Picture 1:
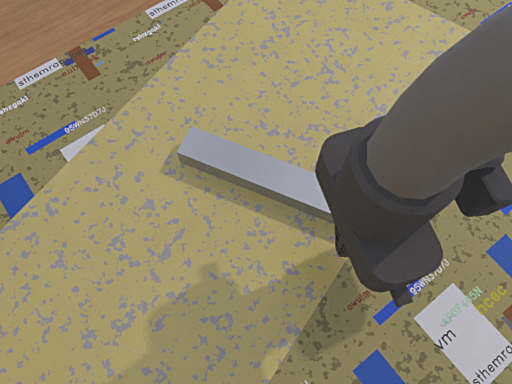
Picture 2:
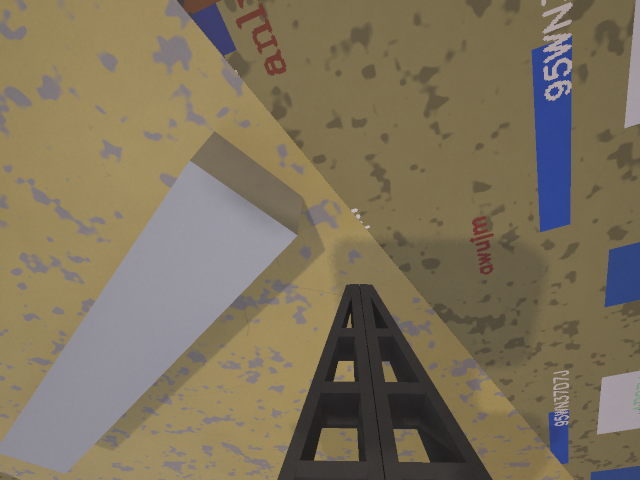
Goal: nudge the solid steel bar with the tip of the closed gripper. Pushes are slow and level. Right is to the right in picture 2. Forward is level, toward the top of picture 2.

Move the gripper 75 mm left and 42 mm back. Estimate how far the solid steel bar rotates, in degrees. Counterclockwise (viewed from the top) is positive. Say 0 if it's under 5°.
0

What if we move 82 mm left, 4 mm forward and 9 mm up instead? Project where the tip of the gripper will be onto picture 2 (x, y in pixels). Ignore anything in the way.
(56, 296)

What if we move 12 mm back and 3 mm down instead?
(355, 312)

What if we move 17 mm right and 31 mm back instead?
(402, 359)
